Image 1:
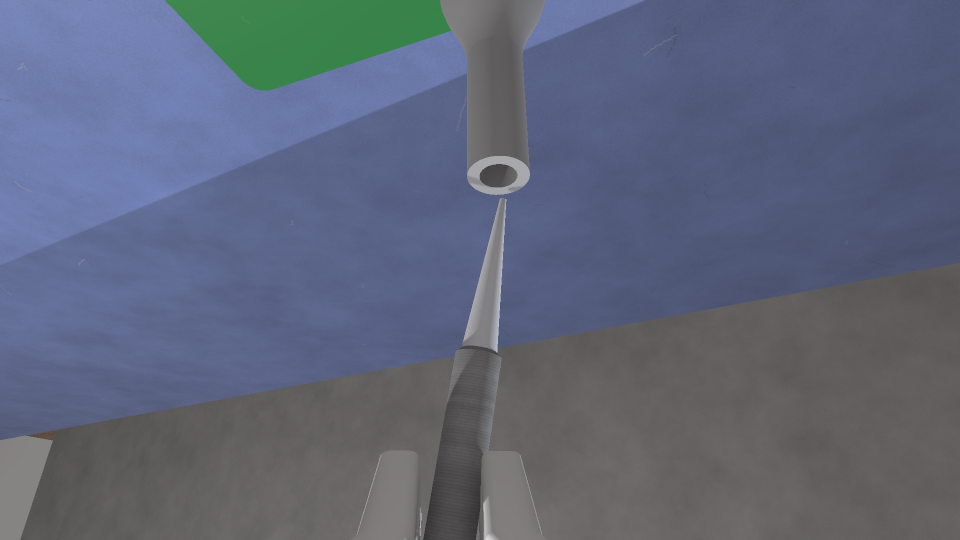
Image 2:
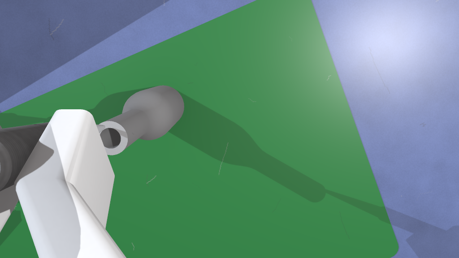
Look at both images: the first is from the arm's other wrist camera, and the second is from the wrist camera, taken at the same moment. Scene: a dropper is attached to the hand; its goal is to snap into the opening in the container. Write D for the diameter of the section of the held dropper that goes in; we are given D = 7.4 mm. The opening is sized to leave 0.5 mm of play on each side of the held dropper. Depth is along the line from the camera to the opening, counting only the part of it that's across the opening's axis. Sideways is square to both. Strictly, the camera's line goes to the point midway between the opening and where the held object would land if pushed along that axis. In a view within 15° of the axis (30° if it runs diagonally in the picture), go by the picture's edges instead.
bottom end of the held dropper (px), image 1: (503, 199)
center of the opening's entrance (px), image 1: (498, 176)
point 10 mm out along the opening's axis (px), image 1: (499, 214)
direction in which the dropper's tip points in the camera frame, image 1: [0.16, -0.92, 0.36]
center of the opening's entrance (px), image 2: (110, 138)
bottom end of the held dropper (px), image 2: (103, 127)
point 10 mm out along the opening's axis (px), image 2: (100, 144)
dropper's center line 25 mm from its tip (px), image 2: (85, 132)
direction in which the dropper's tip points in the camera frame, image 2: [-0.16, -0.07, 0.98]
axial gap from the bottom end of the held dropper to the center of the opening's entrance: 2.7 mm
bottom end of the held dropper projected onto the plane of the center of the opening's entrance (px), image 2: (105, 125)
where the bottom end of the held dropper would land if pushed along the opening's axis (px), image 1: (502, 189)
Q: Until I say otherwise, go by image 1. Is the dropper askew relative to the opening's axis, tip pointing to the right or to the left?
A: right
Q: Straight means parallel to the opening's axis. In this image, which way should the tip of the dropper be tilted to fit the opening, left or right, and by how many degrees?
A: Left, 10 degrees
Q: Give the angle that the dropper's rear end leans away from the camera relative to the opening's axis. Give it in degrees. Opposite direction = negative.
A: 6
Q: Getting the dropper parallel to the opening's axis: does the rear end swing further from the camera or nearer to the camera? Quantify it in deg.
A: nearer, 6°
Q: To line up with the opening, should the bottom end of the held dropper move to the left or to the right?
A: left
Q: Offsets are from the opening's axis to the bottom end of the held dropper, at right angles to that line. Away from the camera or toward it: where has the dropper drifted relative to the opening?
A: Away from it
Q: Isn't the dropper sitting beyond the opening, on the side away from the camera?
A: Yes
